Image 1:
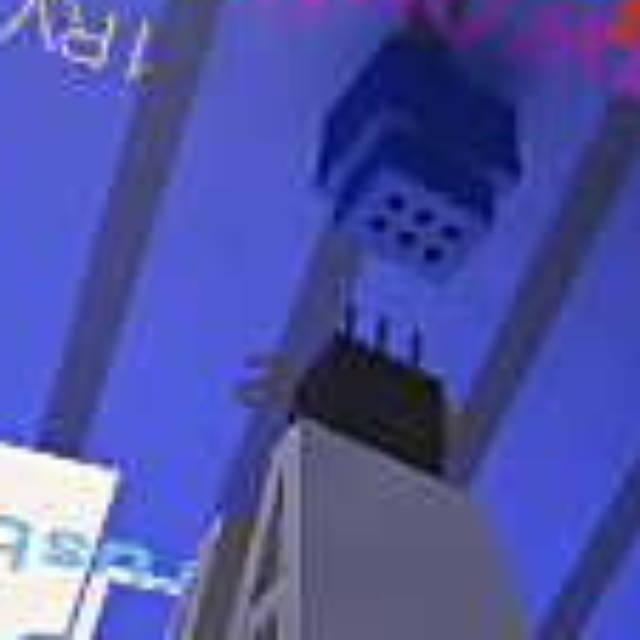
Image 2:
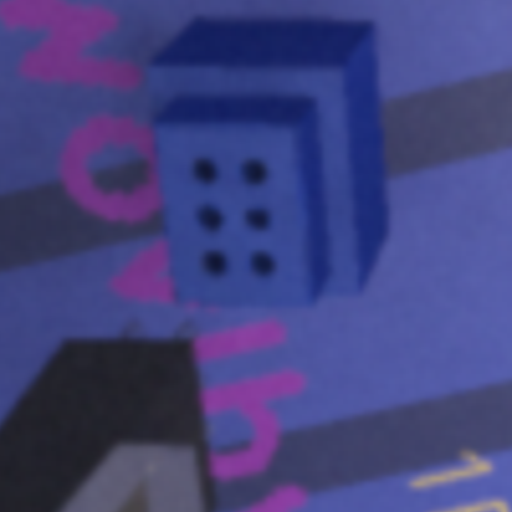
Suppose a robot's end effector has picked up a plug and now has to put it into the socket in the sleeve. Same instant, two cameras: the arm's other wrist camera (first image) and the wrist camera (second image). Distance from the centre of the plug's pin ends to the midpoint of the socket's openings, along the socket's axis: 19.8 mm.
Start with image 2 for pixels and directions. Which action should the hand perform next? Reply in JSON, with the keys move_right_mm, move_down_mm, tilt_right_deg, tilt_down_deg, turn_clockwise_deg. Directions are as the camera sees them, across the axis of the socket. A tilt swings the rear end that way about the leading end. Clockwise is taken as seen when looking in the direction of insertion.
{"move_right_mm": 0.2, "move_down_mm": -4.1, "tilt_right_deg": 0, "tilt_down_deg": 0, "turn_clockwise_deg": 1}
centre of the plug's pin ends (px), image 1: (373, 334)
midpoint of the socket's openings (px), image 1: (414, 229)
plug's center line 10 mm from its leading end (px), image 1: (368, 407)
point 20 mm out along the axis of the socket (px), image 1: (408, 354)
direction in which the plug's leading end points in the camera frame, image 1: [0.00, -0.56, 0.83]
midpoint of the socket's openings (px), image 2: (233, 218)
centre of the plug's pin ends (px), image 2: (170, 379)
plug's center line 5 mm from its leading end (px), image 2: (150, 410)
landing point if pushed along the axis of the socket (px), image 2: (237, 272)
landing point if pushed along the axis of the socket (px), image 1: (382, 211)

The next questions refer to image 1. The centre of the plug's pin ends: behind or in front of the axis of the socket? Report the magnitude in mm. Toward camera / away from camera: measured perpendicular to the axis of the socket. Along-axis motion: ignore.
2.2 mm in front

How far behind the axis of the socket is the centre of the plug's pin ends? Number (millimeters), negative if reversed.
-2.2
